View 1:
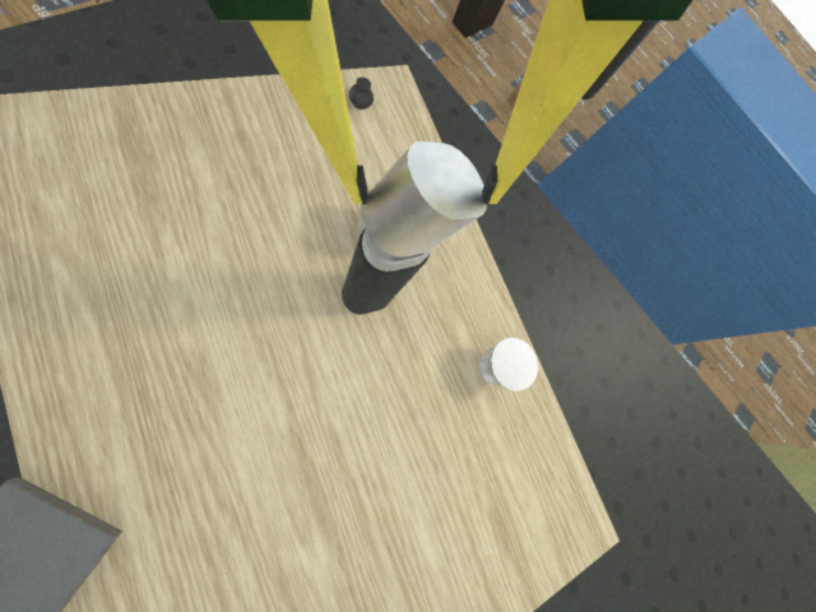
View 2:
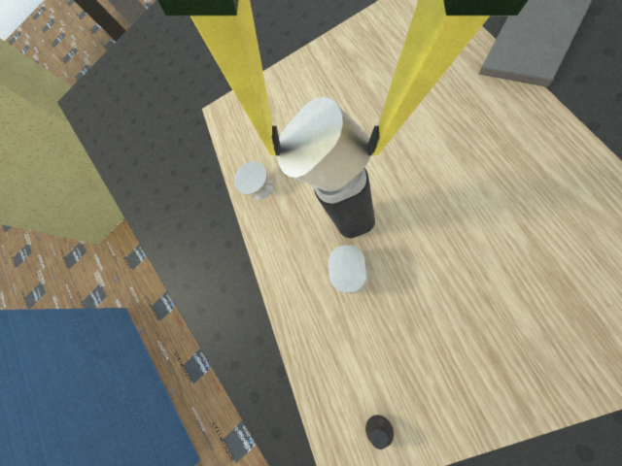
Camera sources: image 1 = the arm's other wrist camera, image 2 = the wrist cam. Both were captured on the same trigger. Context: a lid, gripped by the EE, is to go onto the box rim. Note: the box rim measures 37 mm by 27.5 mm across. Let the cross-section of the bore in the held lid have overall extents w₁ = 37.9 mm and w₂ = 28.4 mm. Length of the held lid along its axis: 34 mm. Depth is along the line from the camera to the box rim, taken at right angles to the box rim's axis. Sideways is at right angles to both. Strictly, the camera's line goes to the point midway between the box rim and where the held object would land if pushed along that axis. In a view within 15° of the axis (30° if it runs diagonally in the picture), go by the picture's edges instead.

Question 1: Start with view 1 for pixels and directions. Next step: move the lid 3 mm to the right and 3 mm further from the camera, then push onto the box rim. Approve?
Not yet. Swing the lid's back end 15° to the left and 16° nearer to the camera, pivoting on its leading end. Twist it 7° clockwise, as seen from its back end. Then make that move, and push it straight on.
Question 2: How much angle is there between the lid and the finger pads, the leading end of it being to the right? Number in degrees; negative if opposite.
-37
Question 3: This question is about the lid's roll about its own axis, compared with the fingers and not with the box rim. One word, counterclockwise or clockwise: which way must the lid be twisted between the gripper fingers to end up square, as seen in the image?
clockwise
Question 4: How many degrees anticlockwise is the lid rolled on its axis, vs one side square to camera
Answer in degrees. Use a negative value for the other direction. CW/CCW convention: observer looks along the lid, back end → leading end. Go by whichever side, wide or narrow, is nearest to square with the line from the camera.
-23
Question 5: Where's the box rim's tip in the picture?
(400, 237)
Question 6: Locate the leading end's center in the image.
(400, 222)
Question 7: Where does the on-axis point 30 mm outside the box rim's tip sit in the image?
(418, 208)
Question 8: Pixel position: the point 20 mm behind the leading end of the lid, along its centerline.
(428, 199)
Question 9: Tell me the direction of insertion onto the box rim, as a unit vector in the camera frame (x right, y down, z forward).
[-0.28, 0.24, 0.93]
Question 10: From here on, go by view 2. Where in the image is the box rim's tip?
(337, 175)
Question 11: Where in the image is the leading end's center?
(339, 159)
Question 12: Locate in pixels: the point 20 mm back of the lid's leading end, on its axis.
(321, 147)
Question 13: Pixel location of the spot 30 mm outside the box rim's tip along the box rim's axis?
(328, 152)
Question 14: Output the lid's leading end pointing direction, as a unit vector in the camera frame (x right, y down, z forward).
[0.60, 0.10, 0.80]
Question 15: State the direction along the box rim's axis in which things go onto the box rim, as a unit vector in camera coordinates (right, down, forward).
[0.28, 0.25, 0.93]
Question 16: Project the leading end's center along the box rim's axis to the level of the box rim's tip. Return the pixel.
(344, 173)
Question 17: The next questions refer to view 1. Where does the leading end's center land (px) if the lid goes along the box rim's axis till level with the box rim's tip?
(391, 239)
